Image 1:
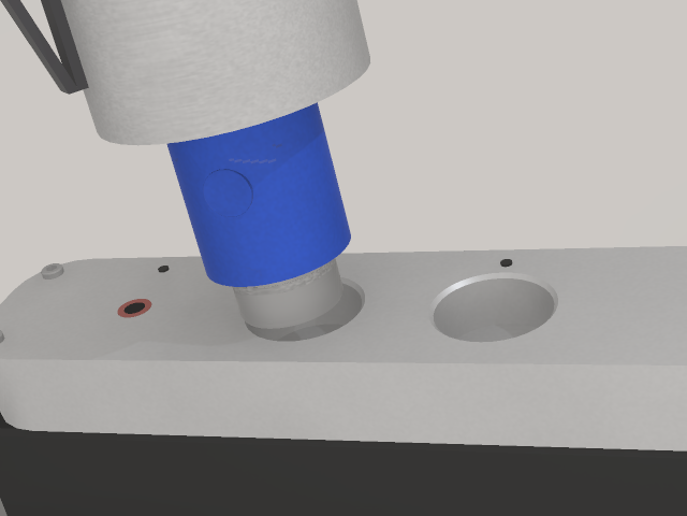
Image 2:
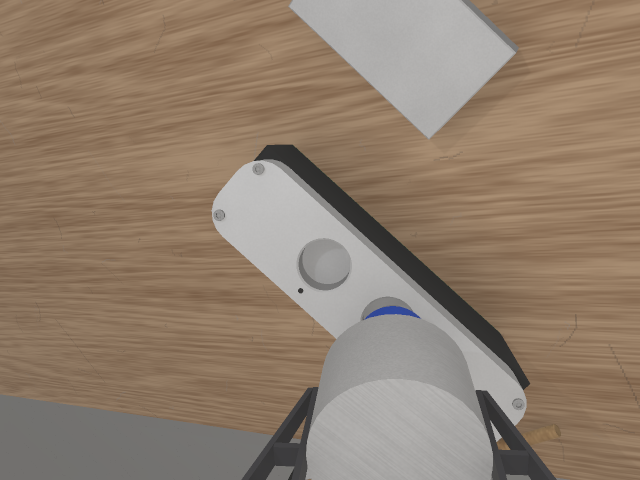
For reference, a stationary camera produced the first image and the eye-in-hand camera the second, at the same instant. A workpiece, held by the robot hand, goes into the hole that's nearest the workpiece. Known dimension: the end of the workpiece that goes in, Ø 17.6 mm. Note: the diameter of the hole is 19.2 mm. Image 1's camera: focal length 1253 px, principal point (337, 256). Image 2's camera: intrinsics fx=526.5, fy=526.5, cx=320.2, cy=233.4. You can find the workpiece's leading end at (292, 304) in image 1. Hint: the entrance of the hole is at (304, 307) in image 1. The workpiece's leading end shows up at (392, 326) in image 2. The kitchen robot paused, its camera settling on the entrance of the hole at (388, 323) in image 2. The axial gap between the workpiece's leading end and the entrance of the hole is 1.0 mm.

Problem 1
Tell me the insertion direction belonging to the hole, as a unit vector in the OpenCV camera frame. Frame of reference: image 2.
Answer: [0.12, -0.17, 0.98]

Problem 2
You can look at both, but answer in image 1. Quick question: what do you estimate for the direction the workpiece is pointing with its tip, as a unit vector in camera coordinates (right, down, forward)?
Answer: [0.23, 0.90, 0.38]

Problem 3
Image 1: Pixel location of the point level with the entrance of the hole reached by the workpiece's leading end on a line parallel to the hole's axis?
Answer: (294, 309)

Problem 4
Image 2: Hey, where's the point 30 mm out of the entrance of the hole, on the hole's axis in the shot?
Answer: (388, 355)

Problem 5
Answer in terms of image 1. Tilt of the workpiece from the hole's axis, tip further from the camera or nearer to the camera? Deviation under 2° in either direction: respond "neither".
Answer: nearer

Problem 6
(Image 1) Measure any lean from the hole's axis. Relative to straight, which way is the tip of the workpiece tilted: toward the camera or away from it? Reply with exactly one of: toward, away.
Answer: toward

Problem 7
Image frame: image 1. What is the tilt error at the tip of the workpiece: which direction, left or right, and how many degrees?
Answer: Right, 2°

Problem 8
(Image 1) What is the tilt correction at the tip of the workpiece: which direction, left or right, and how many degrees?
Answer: Left, 2°

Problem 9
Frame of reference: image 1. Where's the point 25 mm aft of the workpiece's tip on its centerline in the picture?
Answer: (254, 165)

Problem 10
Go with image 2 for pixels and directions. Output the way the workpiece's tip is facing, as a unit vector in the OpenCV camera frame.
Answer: [0.11, -0.27, 0.95]

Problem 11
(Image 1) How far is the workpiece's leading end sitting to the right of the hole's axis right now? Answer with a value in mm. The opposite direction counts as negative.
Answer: -1.8

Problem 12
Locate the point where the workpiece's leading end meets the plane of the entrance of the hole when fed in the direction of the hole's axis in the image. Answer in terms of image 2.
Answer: (392, 325)

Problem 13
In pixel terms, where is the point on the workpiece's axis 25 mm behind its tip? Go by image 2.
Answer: (394, 360)
